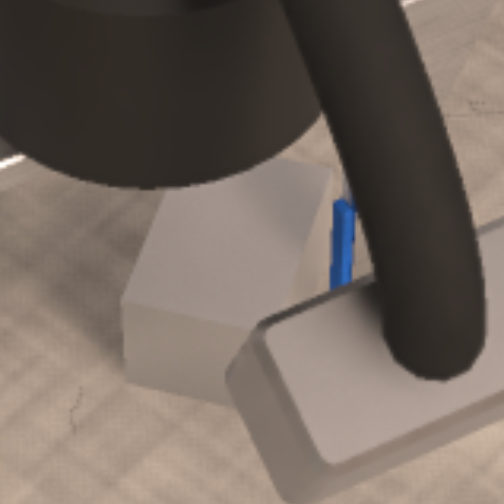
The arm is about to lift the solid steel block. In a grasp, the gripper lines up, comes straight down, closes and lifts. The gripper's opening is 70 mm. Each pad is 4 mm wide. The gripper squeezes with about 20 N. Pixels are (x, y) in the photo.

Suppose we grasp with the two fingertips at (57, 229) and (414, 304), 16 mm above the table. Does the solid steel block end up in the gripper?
Yes
